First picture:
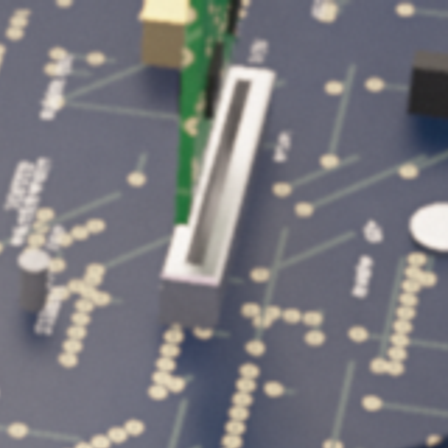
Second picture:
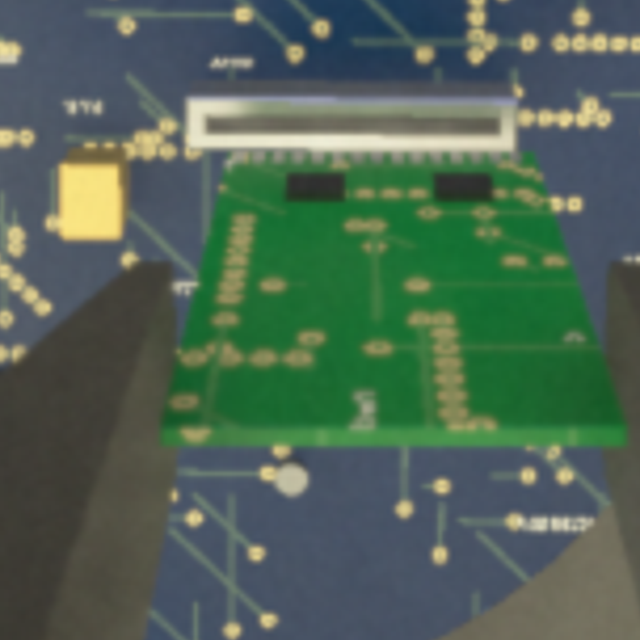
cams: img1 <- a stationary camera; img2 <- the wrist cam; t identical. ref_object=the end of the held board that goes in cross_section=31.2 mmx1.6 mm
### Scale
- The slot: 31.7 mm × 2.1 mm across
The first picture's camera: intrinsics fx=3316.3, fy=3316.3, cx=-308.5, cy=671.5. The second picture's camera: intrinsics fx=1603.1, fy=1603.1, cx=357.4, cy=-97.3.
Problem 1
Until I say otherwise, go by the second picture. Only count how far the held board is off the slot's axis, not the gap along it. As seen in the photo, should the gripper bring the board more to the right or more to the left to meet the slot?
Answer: It should bring it more to the left.
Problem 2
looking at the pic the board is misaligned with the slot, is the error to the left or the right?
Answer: to the right
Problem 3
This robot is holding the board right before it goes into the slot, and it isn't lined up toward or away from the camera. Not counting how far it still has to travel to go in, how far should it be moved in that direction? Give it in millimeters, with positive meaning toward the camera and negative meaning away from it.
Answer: +1.2 mm
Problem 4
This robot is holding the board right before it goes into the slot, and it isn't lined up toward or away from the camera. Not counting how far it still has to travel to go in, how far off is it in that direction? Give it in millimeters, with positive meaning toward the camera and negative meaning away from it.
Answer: -1.2 mm
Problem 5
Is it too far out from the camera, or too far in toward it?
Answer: Too far out from the camera, 1.2 mm.
